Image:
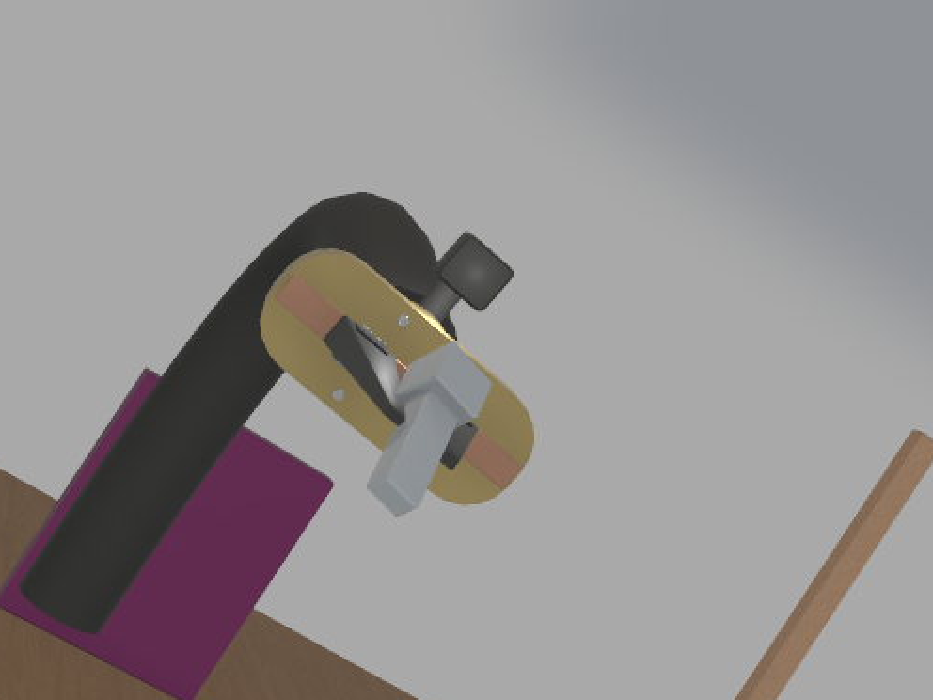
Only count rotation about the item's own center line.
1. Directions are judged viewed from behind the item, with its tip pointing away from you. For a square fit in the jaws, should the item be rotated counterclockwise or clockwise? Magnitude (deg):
11 deg clockwise
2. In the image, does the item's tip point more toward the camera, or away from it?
Toward
